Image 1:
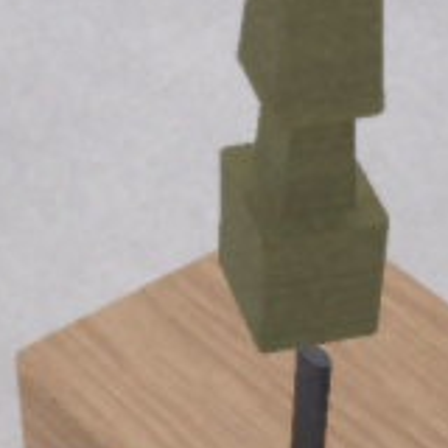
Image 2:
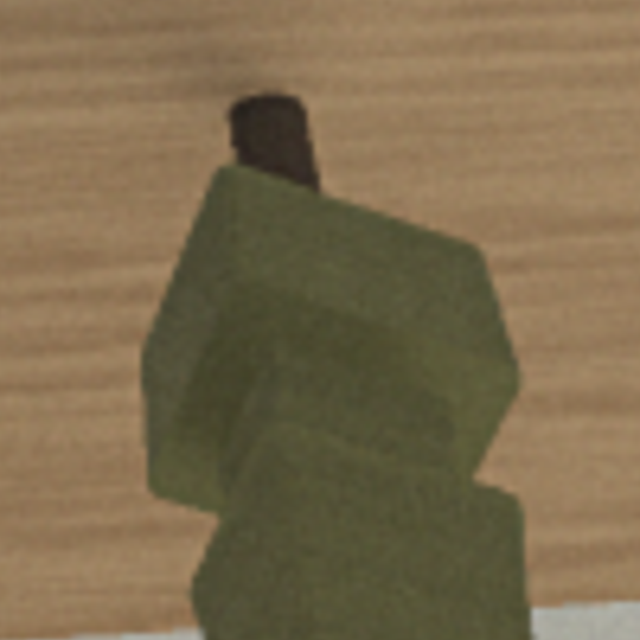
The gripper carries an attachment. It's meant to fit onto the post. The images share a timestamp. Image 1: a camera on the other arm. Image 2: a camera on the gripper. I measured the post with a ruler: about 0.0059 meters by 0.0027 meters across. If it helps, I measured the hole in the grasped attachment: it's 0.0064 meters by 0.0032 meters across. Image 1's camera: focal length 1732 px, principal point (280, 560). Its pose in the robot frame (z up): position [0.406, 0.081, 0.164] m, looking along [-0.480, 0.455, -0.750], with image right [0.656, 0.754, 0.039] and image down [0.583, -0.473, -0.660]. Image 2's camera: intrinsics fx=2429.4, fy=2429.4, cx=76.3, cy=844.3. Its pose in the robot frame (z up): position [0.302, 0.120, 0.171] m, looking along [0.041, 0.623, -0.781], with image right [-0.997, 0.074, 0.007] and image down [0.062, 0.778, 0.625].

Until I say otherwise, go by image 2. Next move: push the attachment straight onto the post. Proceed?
No. Roll the attachment 24° counterclockwise, as seen from its tail end. Shift the attachment 0.6 mm left and 3.4 mm farther from the camera. Then slide it straight on.
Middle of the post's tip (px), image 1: (314, 353)
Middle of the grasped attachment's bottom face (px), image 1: (296, 297)
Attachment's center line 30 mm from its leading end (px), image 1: (309, 74)
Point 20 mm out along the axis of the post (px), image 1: (323, 222)
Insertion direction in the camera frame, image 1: [-0.04, 0.66, 0.75]
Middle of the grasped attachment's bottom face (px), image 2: (309, 306)
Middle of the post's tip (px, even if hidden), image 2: (295, 281)
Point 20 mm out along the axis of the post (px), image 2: (321, 428)
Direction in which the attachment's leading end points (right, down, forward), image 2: [-0.01, -0.62, 0.78]
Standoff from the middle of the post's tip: 10.7 mm
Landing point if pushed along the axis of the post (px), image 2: (296, 233)
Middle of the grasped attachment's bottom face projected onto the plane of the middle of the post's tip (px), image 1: (292, 365)
